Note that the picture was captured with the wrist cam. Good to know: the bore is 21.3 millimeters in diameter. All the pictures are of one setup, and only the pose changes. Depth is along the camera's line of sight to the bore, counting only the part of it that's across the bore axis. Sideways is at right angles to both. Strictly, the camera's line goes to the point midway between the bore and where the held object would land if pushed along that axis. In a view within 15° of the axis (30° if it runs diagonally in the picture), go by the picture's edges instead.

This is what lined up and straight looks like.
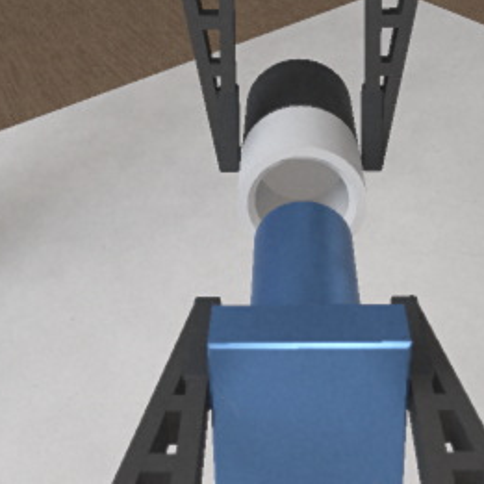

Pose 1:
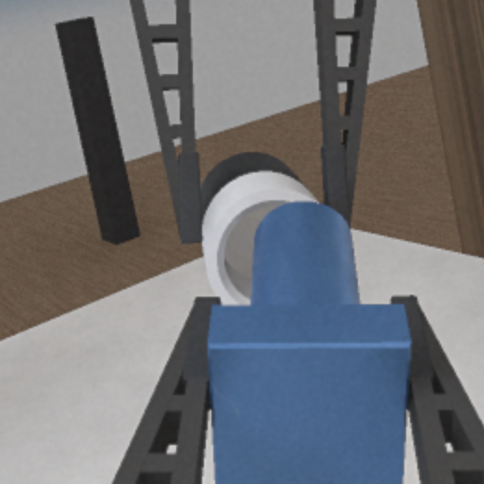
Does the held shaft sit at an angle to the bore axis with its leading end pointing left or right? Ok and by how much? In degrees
16 degrees right
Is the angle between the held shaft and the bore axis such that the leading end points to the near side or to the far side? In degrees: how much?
14 degrees to the near side
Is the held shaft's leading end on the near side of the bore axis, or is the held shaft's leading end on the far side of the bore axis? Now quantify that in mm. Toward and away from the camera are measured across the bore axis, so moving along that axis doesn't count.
1.1 mm to the near side

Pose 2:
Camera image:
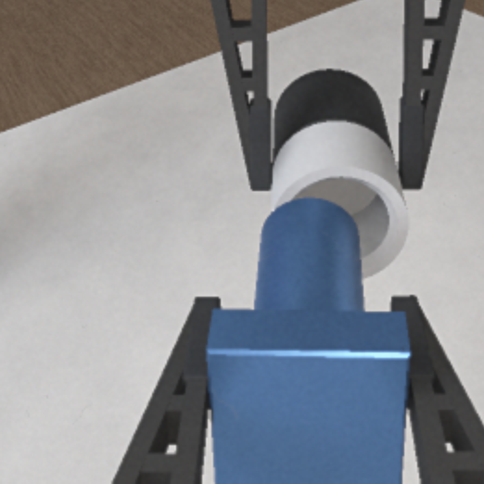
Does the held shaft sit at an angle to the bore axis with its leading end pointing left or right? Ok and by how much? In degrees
2 degrees right
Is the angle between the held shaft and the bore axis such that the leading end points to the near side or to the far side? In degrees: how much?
2 degrees to the near side
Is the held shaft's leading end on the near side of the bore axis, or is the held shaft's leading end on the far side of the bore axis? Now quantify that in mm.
0.5 mm to the near side
